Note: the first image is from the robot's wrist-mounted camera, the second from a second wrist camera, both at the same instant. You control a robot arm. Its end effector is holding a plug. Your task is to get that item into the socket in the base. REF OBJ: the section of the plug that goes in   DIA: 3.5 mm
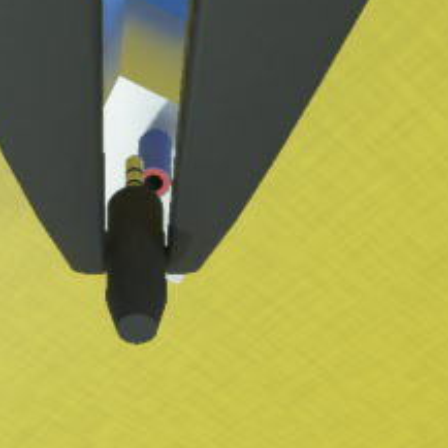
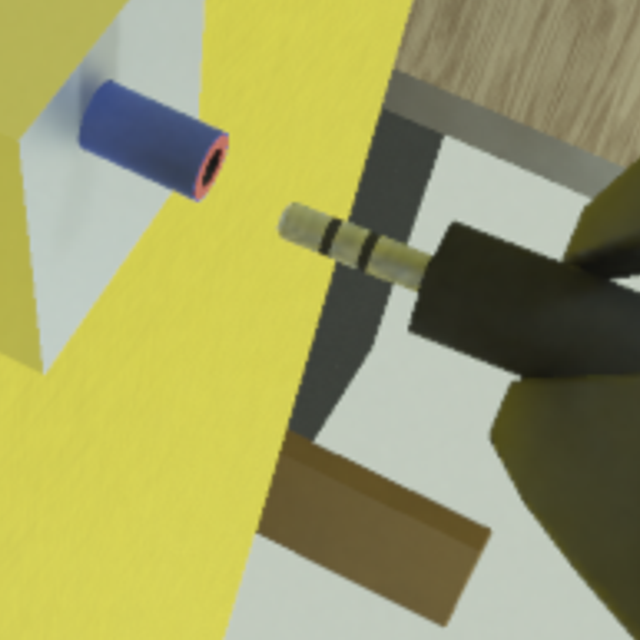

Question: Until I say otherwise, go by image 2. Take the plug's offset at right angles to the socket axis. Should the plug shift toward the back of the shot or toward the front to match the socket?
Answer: Toward the back
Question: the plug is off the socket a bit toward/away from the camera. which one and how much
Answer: toward, 13.4 mm
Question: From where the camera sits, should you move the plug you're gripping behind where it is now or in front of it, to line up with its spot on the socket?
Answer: Behind
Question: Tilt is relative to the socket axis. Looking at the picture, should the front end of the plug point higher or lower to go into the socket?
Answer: higher
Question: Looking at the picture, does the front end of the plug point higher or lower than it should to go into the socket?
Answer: lower
